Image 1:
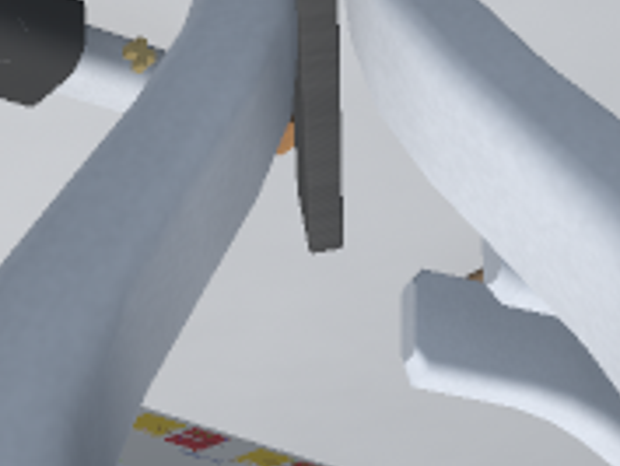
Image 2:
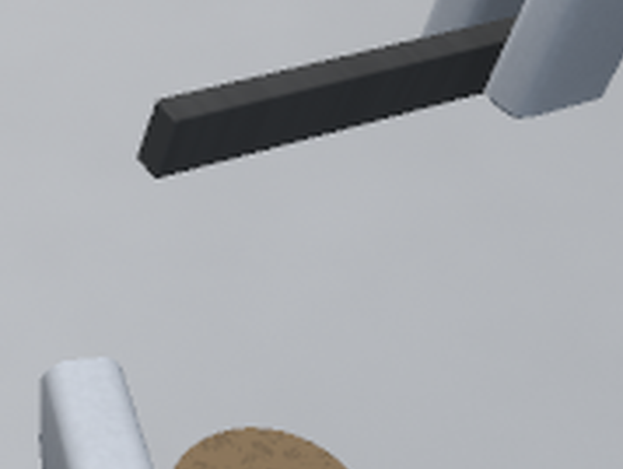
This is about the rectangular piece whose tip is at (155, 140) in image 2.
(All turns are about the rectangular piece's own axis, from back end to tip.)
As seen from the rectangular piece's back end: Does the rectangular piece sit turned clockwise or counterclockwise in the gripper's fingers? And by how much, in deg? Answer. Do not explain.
counterclockwise, 5°
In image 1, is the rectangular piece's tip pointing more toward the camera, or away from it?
away
